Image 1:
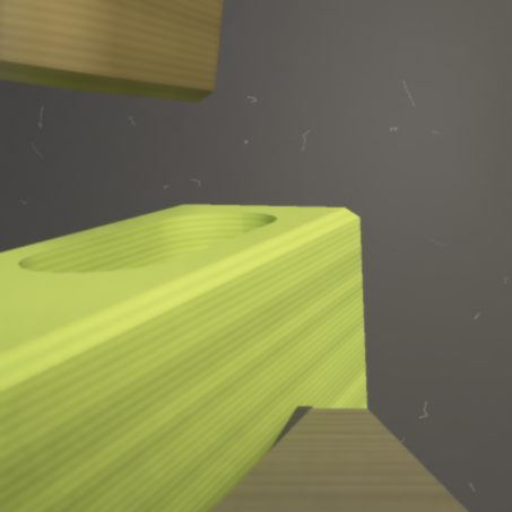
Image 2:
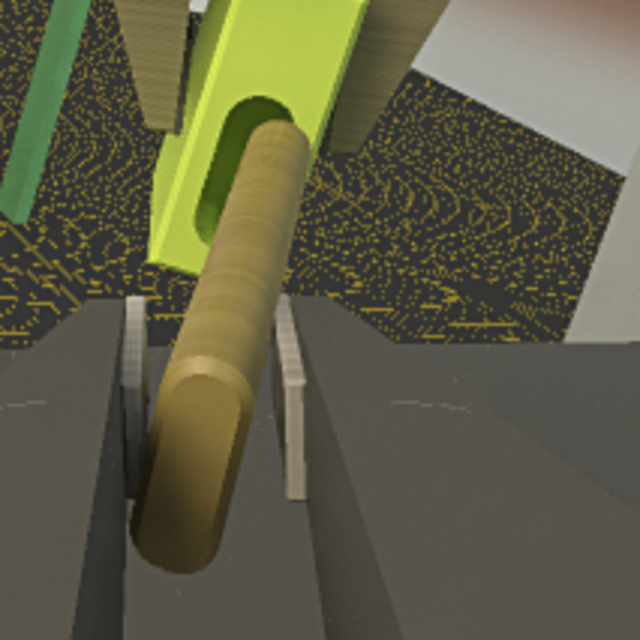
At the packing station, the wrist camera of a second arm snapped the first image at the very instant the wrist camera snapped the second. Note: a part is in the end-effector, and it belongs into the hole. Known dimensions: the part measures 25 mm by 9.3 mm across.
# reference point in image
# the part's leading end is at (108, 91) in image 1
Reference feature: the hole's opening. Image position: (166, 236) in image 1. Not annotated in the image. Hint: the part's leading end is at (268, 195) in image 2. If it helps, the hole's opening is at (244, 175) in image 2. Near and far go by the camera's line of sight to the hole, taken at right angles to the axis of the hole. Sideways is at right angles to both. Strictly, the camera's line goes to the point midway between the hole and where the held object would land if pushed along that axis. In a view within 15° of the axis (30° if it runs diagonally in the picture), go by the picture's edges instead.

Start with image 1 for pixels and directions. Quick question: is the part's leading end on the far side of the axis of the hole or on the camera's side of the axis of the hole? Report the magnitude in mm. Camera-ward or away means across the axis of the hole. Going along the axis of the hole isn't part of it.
0.1 mm to the camera's side
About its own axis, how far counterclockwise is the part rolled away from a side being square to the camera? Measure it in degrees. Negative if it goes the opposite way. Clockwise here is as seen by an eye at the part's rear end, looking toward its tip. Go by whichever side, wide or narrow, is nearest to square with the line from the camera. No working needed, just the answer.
-29
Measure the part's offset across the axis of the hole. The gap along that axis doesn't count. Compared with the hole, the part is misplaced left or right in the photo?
Left
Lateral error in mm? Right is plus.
-3.2 mm
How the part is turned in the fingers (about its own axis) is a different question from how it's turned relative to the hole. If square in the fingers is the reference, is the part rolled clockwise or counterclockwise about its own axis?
Clockwise
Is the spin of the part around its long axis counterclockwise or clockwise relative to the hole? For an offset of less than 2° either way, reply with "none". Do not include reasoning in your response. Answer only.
Counterclockwise
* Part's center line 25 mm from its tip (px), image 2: (248, 264)
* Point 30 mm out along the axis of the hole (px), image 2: (253, 249)
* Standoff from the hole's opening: 11.6 mm
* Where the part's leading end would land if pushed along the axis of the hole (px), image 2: (264, 169)
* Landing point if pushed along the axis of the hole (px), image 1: (123, 239)
